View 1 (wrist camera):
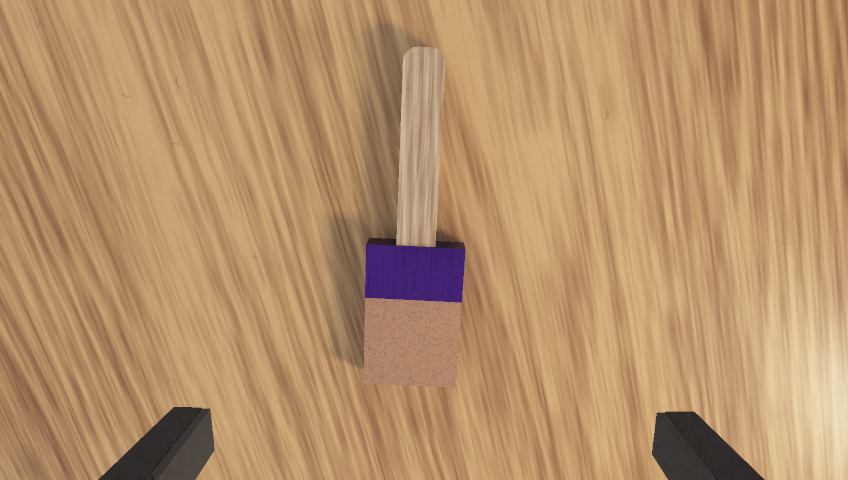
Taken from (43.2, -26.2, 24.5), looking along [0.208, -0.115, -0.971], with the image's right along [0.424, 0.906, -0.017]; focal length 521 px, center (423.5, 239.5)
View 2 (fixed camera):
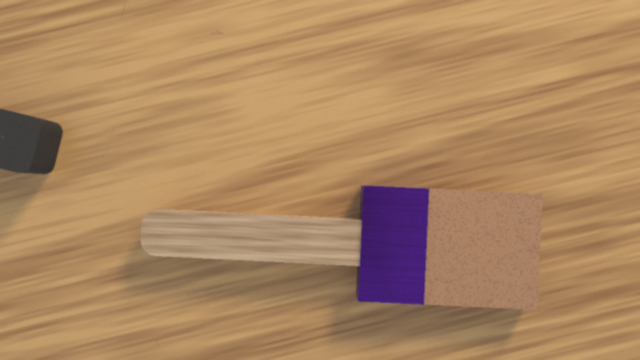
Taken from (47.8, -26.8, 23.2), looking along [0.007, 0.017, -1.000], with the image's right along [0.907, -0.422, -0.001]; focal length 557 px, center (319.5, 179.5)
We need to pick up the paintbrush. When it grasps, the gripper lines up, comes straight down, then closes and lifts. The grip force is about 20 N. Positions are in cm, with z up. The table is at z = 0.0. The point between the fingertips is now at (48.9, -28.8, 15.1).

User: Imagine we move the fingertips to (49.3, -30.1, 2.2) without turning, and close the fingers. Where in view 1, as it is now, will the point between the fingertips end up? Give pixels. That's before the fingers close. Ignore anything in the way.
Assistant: (410, 277)

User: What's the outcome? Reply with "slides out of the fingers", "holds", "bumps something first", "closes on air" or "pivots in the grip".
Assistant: closes on air
